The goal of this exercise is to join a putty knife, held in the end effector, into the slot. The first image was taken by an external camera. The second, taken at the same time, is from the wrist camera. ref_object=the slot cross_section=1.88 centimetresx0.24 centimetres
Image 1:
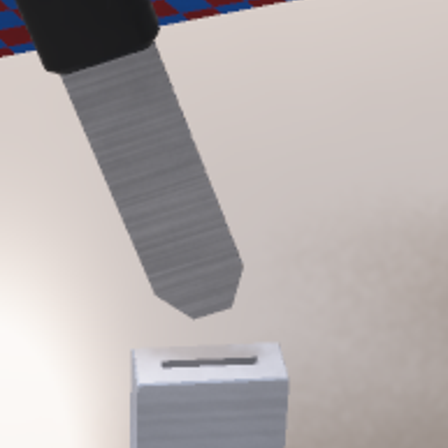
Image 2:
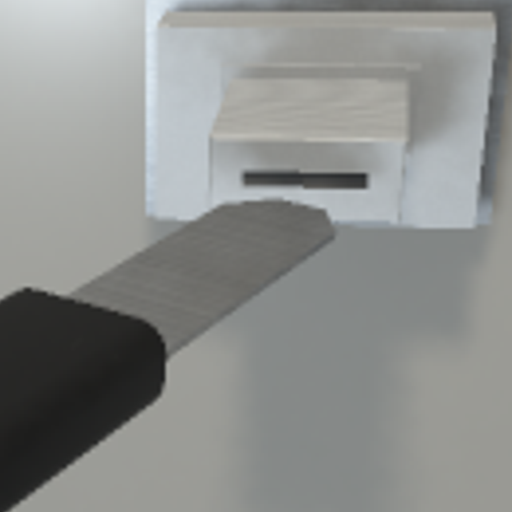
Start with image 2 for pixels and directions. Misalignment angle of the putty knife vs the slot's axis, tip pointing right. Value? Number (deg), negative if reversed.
+21
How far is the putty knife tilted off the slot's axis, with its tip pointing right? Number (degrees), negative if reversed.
+21
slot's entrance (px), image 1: (209, 362)
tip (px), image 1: (212, 312)
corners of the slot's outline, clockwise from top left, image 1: (160, 361), (257, 357), (258, 364), (162, 368)
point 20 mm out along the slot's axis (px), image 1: (213, 275)
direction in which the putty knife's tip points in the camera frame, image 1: [0.29, 0.78, 0.56]
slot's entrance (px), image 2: (304, 180)
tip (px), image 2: (300, 205)
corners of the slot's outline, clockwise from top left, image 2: (242, 170), (369, 174), (367, 189), (241, 186)
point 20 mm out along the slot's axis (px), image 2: (296, 223)
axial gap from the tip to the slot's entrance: 11.6 mm
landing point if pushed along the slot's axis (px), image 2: (305, 181)
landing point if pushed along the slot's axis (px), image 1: (210, 363)
